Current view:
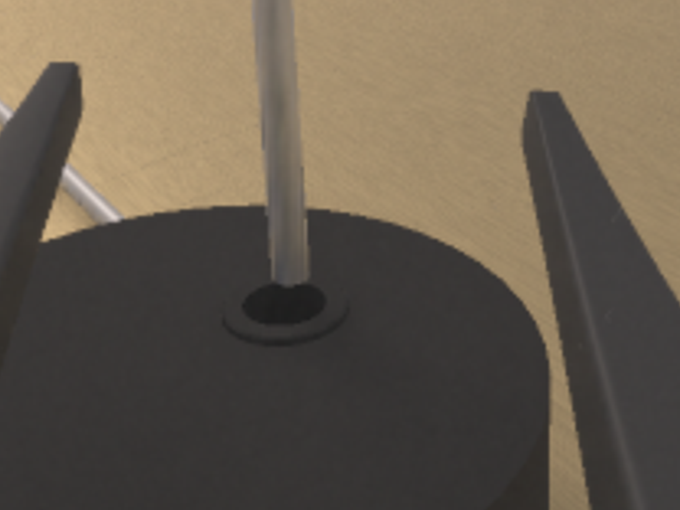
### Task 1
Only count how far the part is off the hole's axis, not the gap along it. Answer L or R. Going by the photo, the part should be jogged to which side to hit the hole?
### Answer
L
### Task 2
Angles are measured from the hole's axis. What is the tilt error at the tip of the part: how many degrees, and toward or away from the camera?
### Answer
2.5° toward the camera
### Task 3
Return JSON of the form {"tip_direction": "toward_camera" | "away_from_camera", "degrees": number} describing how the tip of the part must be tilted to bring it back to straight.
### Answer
{"tip_direction": "away_from_camera", "degrees": 2.5}
